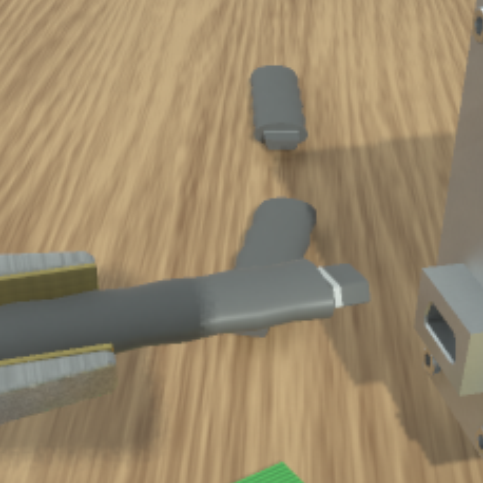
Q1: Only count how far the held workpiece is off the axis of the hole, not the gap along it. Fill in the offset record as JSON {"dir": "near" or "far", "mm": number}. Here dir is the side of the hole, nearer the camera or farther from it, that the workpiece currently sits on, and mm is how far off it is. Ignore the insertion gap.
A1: {"dir": "far", "mm": 1.8}

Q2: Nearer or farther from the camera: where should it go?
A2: nearer

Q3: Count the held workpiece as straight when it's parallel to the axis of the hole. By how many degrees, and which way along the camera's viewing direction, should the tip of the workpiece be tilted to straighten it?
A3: 2° toward the camera

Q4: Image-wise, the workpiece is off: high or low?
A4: High

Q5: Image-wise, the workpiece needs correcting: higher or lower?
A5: Lower

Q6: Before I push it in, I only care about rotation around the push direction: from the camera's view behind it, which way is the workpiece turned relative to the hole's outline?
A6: Counterclockwise

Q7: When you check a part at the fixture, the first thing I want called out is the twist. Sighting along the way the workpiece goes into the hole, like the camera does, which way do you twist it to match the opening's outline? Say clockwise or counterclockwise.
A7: clockwise

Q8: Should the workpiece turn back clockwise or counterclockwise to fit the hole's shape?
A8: clockwise

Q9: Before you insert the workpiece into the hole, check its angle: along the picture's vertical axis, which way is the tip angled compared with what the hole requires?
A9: Up

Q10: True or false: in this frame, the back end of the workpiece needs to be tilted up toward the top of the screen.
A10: True

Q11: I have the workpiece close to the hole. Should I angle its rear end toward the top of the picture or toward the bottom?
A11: Top
